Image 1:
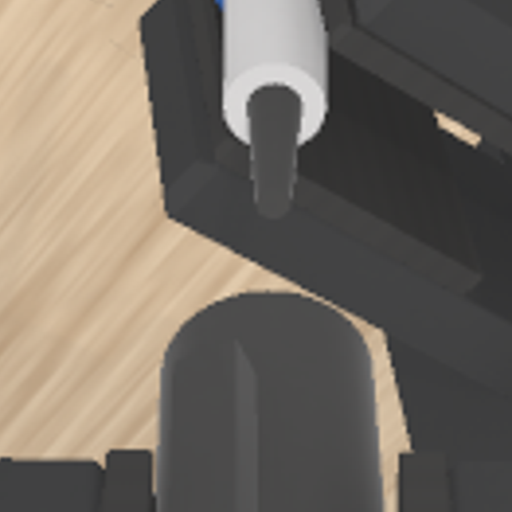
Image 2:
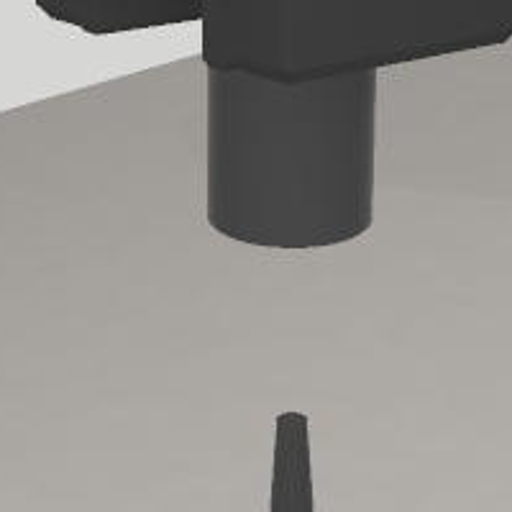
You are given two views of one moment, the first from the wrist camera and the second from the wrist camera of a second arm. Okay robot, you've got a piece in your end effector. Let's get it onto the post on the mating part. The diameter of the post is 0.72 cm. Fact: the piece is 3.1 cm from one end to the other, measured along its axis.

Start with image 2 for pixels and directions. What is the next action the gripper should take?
It's lined up and straight, so slide it straight on.
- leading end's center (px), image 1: (267, 373)
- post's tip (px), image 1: (273, 203)
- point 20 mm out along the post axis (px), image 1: (269, 443)
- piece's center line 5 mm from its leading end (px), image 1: (268, 440)
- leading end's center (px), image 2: (289, 220)
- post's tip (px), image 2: (291, 419)
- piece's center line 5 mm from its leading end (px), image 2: (290, 151)
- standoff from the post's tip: 14.7 mm
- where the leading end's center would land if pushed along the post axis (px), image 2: (289, 418)
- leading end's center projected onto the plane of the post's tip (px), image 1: (269, 203)
